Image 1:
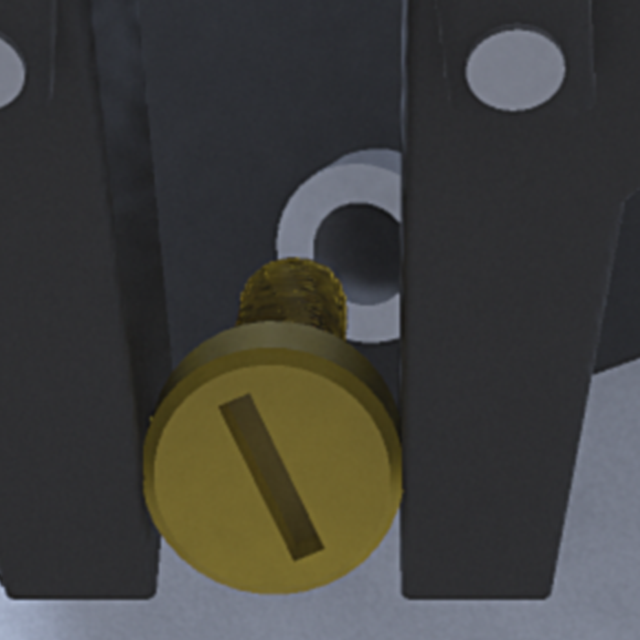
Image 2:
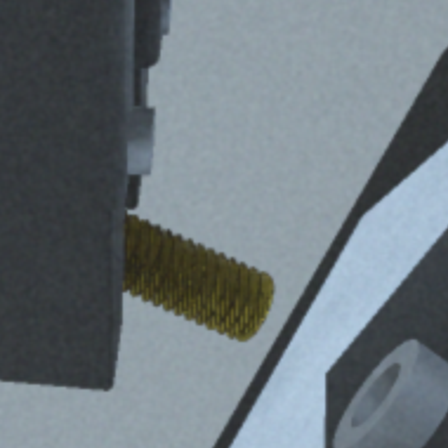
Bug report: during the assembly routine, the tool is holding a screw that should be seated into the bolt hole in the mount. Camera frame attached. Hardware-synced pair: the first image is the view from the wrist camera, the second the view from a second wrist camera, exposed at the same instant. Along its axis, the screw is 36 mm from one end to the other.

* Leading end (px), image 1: x=294, y=308
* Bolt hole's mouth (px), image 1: x=362, y=254
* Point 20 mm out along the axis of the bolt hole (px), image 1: x=272, y=325
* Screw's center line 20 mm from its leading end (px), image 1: x=283, y=393
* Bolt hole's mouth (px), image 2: x=375, y=395
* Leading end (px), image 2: x=255, y=308
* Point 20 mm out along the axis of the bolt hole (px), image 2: x=221, y=283
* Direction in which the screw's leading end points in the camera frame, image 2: [0.89, 0.38, 0.27]
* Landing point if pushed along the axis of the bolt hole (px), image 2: x=375, y=395
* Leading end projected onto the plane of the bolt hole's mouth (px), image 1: x=362, y=254
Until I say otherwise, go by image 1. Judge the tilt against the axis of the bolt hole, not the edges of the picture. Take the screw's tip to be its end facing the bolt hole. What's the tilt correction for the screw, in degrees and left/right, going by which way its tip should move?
18° right
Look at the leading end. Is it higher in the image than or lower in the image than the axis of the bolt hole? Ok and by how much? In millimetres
0.0 mm
